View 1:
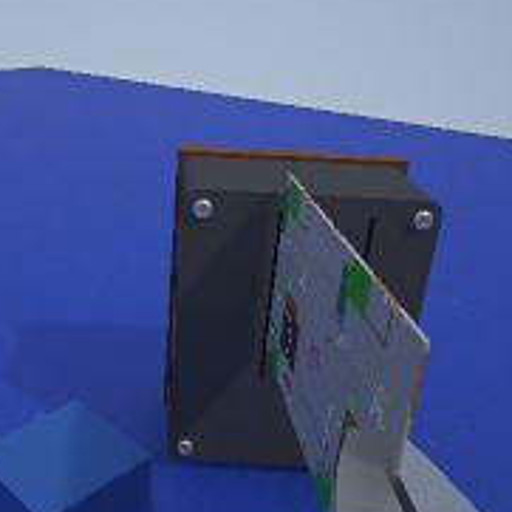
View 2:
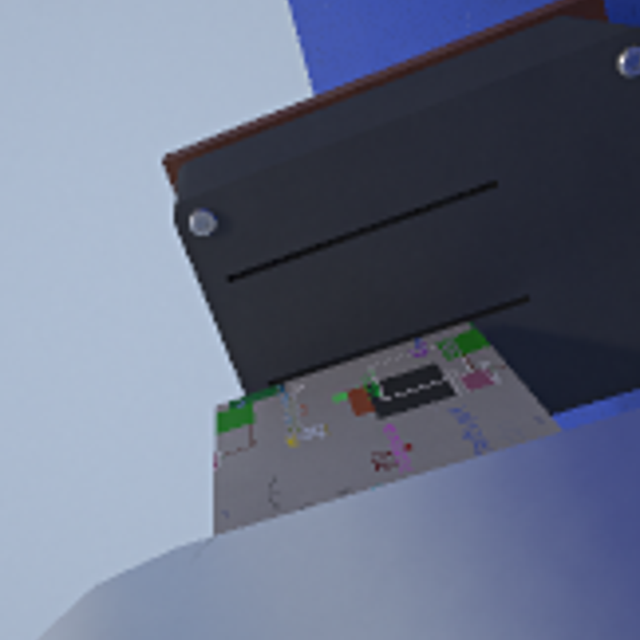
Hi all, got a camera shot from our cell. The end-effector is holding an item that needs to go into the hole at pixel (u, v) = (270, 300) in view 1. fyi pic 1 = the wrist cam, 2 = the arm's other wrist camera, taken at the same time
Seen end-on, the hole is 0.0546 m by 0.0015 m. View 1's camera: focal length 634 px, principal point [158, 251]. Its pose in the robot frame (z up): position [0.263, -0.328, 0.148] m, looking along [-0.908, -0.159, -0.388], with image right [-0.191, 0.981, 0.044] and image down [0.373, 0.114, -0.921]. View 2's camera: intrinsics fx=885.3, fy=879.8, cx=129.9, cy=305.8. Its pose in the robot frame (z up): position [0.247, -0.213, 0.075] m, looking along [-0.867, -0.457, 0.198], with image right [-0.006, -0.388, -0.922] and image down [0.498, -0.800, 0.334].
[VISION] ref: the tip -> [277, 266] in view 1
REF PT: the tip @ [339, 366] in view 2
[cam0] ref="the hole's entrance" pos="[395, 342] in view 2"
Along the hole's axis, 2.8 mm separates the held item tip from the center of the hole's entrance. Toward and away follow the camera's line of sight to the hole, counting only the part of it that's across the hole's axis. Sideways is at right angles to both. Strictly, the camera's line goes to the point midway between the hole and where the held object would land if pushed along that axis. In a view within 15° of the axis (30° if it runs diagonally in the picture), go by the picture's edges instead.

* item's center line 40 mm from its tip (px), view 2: [371, 456]
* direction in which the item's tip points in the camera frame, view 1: [-0.04, -0.39, 0.92]
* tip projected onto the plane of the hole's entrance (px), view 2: [337, 360]
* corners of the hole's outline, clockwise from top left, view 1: [279, 215], [284, 215], [263, 376], [258, 376]
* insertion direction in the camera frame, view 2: [0.07, -0.36, 0.93]

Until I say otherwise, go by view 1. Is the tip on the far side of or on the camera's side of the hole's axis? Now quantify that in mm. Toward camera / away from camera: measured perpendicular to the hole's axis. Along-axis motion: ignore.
camera's side, 11 mm

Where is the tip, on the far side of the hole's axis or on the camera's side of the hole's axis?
camera's side
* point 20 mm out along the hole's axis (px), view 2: [417, 385]
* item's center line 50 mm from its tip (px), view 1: [327, 364]
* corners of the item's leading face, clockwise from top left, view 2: [220, 403], [463, 323], [464, 327], [222, 407]

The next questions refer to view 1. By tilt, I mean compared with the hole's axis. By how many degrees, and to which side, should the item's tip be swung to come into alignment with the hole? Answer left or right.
3 degrees, right

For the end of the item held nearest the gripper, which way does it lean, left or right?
right
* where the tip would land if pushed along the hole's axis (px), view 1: [276, 262]
